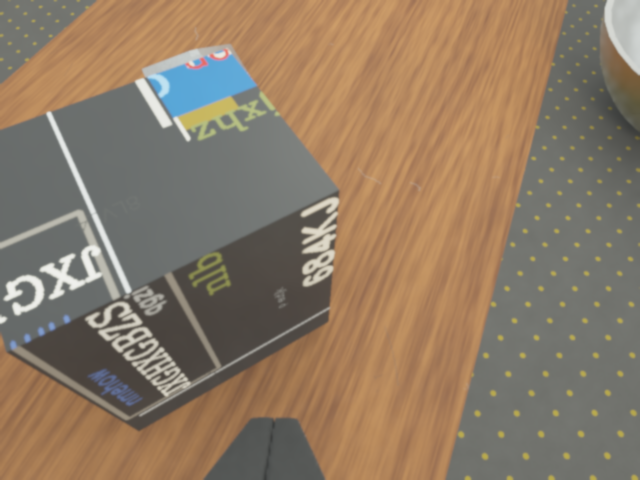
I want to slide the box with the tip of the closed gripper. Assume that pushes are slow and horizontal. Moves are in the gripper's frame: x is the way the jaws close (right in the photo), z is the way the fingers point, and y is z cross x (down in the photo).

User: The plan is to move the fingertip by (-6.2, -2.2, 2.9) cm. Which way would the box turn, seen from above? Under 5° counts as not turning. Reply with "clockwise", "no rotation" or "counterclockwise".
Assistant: clockwise

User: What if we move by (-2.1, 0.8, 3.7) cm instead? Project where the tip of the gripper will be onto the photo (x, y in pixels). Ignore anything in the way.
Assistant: (223, 363)

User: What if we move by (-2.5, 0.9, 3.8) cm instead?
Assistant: (212, 365)

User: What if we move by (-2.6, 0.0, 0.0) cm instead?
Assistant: (173, 423)

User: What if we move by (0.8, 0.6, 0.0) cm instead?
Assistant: (305, 442)
